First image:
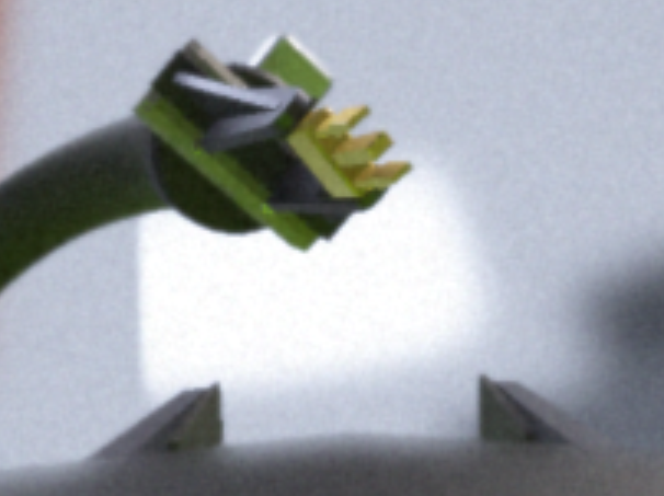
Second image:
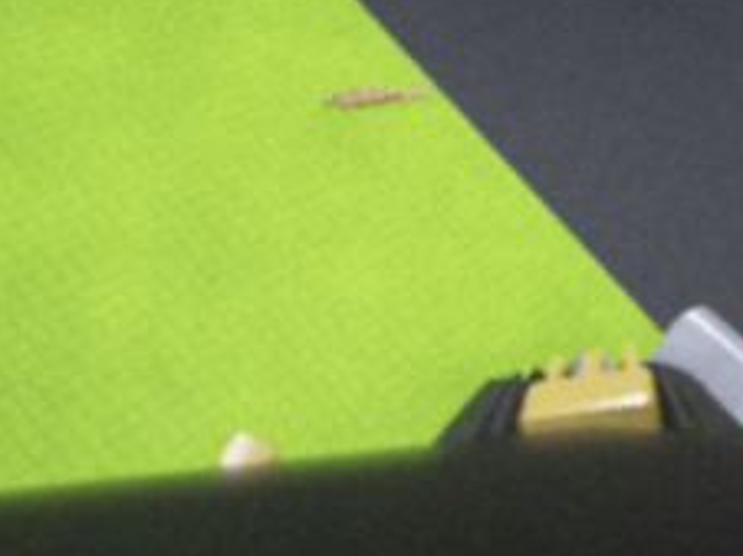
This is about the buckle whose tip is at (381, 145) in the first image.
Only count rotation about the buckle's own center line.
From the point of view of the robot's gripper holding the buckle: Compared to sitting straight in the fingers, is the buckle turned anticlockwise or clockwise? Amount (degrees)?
Anticlockwise, 8 degrees

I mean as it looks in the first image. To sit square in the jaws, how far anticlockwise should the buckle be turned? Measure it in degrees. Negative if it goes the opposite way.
8

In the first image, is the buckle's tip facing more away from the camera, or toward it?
Toward

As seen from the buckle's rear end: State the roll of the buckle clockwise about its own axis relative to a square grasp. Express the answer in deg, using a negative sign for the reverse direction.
-8
